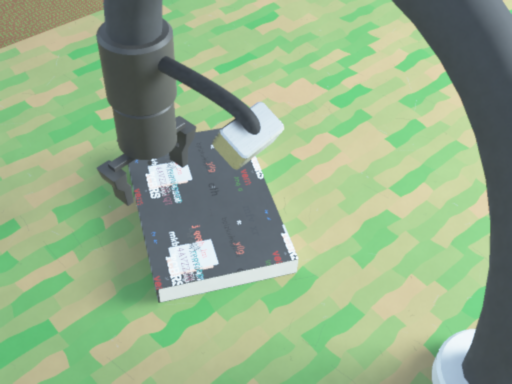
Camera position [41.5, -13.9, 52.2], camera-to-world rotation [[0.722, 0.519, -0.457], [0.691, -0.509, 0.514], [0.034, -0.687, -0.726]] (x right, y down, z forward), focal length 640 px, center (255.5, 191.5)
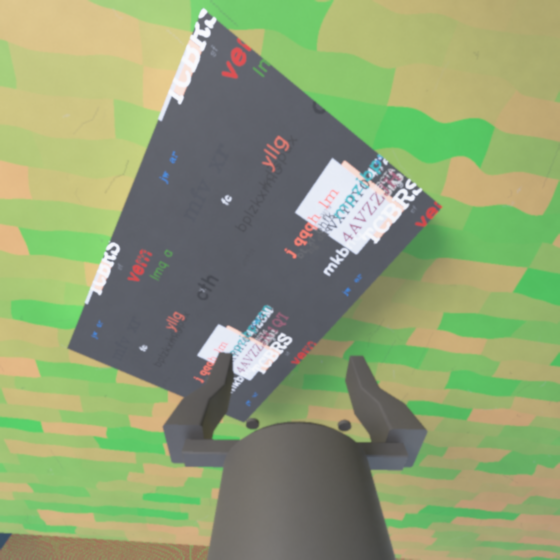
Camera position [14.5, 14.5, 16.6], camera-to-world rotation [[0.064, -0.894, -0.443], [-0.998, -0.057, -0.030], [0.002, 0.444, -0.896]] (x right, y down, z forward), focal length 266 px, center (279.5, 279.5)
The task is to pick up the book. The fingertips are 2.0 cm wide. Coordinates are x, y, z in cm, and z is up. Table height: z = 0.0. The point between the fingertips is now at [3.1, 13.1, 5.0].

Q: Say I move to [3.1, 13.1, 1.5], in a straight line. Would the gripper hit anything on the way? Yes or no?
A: Yes

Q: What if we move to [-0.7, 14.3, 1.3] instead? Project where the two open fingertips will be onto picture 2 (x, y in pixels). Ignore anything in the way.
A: [226, 368] and [312, 370]

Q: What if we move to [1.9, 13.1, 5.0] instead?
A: [233, 381] and [343, 384]
